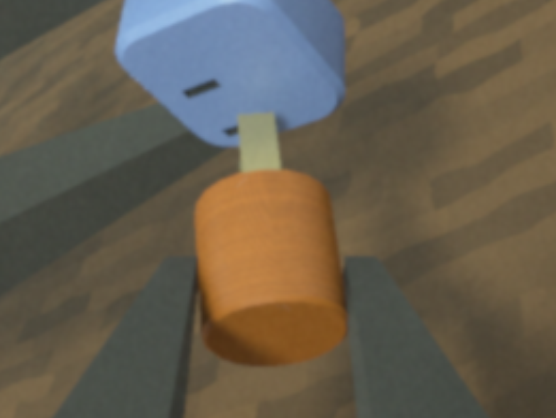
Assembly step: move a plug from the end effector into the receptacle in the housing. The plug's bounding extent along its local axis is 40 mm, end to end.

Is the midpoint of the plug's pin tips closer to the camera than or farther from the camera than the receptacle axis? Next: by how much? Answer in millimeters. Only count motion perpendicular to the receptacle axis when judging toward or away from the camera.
4.5 mm farther

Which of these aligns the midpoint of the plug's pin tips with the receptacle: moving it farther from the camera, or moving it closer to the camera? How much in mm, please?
4.5 mm closer

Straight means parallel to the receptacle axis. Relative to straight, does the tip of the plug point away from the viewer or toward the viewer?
away

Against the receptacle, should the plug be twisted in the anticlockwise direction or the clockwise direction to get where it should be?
anticlockwise

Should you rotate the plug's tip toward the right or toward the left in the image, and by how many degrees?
Toward the right, 7.3°

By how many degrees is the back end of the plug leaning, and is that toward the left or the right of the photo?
7.3°, toward the right.

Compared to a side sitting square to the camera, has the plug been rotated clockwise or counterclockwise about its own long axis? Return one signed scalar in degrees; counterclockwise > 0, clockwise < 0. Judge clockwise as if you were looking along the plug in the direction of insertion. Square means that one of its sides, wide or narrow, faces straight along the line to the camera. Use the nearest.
-3.0

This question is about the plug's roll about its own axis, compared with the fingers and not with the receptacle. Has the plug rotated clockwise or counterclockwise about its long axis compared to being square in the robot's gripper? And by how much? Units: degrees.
0.1 degrees counterclockwise

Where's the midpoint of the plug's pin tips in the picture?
(256, 138)

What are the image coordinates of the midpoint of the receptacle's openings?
(222, 109)

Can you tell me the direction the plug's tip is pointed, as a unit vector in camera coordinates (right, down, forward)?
[-0.08, -0.75, 0.65]

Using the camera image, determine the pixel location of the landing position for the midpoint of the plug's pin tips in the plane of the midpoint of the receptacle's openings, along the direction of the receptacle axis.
(256, 127)
